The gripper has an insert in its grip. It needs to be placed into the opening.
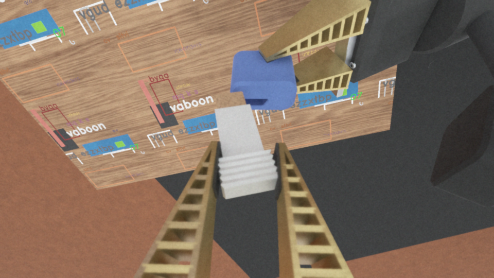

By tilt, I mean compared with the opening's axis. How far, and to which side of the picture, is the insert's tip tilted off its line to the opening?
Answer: 13° to the left

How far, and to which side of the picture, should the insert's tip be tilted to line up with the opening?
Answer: 13° to the right

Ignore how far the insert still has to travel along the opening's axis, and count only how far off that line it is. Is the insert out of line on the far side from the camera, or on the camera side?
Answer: On the camera side, 7.6 mm.

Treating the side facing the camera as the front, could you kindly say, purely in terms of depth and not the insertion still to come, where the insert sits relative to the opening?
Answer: In front of it

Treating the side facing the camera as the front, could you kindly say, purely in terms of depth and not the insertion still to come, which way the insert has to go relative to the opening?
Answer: Toward the back

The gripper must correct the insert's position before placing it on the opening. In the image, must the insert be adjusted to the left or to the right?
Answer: To the right

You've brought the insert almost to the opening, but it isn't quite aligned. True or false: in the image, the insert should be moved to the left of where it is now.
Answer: False
